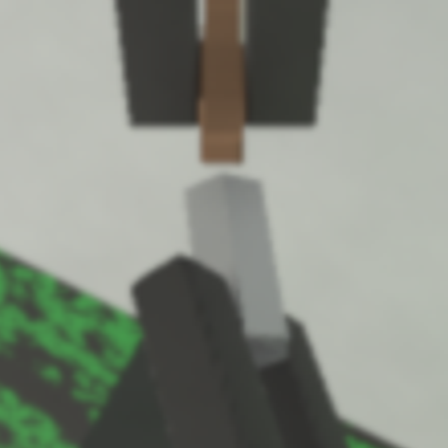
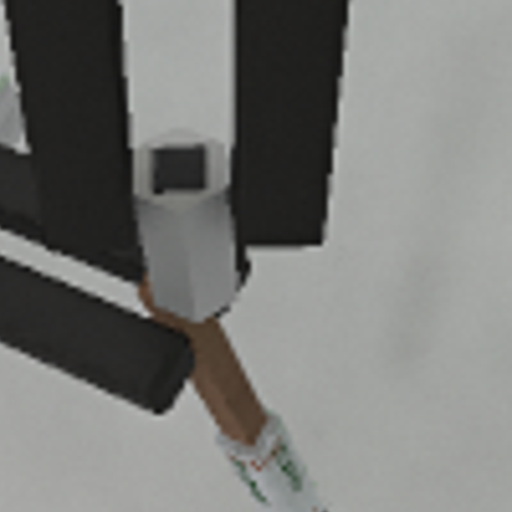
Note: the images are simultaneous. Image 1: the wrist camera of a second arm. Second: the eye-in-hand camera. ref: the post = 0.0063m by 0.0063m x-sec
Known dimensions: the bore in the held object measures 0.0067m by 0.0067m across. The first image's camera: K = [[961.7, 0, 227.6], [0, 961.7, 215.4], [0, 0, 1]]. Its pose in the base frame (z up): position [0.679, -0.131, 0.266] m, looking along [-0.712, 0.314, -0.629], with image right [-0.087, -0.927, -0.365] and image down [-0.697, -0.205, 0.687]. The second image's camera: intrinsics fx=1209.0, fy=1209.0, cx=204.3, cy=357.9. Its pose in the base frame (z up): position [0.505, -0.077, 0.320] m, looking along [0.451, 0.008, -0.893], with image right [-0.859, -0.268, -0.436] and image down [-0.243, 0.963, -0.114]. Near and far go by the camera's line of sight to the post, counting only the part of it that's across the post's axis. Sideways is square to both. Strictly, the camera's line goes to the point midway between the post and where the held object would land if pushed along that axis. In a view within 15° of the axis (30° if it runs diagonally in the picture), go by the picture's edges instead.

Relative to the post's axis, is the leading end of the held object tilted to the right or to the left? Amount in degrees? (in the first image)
Left, 7°

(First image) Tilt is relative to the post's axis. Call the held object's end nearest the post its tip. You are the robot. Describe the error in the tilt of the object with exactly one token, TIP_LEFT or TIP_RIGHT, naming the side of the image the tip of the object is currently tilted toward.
TIP_LEFT

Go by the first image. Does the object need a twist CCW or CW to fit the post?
It needs a 32° twist CW.

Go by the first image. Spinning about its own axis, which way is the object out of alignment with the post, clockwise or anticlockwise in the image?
It's out anticlockwise.

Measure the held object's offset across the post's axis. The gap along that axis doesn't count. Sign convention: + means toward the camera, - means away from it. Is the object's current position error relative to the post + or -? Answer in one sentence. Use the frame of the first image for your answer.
The error is -.

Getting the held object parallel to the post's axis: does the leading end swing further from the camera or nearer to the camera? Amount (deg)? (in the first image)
Further, 7°
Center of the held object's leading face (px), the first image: (223, 196)
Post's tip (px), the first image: (222, 154)
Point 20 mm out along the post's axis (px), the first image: (221, 266)
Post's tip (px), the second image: (162, 278)
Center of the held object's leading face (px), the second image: (196, 283)
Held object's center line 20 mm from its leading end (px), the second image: (182, 194)
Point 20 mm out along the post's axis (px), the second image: (118, 199)
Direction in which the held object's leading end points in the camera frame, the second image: [0.07, 0.48, 0.87]
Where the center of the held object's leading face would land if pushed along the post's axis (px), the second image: (200, 292)
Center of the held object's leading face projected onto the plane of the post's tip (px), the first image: (223, 183)

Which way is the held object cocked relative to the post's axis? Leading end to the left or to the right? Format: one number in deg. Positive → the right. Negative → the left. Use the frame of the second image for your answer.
-10

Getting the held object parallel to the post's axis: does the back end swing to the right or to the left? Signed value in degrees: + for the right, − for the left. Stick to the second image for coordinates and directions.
-10
